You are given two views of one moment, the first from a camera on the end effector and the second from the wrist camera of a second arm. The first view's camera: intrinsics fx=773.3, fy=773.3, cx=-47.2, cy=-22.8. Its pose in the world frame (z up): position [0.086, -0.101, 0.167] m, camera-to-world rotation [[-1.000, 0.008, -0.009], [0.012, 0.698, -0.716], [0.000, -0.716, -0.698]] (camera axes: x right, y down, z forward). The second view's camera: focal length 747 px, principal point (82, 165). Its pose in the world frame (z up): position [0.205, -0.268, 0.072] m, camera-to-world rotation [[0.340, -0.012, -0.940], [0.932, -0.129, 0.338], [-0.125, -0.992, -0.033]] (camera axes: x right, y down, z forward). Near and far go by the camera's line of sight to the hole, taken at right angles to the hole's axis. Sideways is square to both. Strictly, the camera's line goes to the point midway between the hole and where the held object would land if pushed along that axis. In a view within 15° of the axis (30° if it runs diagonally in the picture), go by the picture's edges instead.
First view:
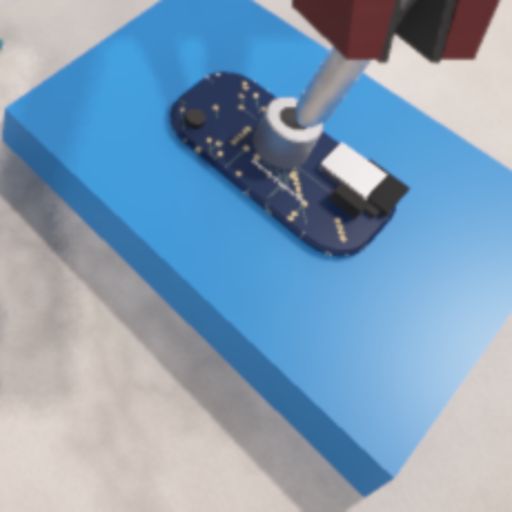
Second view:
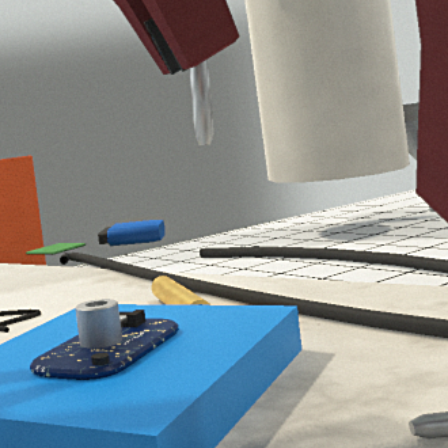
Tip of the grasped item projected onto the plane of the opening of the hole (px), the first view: (239, 242)
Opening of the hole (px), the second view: (96, 303)
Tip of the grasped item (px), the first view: (305, 119)
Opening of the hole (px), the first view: (294, 118)
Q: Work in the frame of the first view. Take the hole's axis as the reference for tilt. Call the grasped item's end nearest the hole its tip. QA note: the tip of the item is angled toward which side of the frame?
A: Left
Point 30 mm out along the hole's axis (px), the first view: (342, 25)
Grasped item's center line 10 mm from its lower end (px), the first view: (331, 83)
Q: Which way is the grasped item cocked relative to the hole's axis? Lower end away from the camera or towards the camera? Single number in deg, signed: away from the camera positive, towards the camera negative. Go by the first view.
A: 2
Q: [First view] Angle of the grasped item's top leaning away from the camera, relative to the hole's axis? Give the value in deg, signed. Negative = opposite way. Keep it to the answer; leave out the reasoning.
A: -2
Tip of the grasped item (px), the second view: (205, 145)
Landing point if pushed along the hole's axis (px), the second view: (223, 295)
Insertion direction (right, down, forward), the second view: [0.13, 0.99, 0.03]
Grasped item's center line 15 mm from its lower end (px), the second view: (200, 88)
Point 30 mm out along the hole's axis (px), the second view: (82, 196)
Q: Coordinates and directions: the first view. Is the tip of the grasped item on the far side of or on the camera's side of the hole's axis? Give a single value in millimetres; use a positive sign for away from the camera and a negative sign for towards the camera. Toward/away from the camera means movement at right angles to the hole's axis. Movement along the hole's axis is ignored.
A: -34.9
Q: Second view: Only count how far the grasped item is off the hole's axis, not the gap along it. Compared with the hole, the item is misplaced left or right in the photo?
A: Right
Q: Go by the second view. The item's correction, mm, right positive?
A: -34.3 mm
